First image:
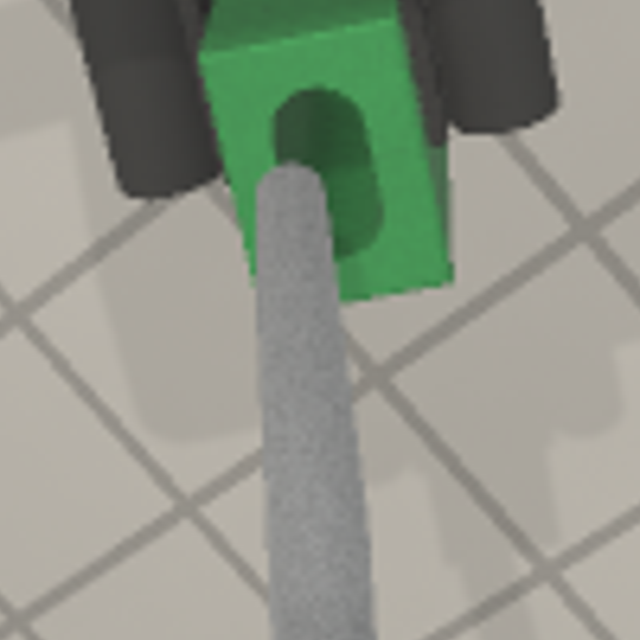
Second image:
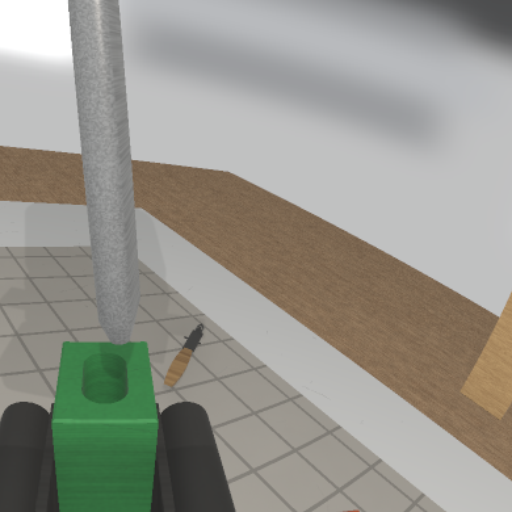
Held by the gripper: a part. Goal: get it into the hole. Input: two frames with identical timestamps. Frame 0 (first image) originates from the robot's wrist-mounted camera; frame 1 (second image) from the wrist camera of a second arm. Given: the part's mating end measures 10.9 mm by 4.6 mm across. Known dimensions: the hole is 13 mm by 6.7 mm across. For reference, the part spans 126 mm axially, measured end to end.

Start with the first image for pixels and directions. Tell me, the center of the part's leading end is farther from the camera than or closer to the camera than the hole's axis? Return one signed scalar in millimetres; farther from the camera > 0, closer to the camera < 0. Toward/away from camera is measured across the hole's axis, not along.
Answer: 0.8
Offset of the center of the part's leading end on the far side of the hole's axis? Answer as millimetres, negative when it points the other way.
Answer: 0.8
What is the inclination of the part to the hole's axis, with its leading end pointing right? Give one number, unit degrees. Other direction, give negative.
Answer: -4
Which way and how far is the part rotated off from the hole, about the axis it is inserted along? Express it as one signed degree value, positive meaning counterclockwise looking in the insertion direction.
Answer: -12°
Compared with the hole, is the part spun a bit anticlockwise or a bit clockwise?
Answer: clockwise
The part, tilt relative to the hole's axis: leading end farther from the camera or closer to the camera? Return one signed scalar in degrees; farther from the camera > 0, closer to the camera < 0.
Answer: 2
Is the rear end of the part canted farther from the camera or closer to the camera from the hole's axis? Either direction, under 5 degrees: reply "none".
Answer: none
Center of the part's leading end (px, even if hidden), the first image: (288, 221)
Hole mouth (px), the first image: (327, 173)
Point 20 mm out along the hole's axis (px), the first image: (316, 284)
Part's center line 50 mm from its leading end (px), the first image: (319, 576)
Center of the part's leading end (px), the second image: (122, 332)
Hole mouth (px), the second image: (105, 376)
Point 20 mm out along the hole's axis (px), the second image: (105, 252)
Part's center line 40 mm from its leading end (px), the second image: (97, 35)
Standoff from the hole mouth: 7.8 mm
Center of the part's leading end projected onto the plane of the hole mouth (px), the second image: (121, 376)
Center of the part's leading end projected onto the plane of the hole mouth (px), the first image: (294, 180)
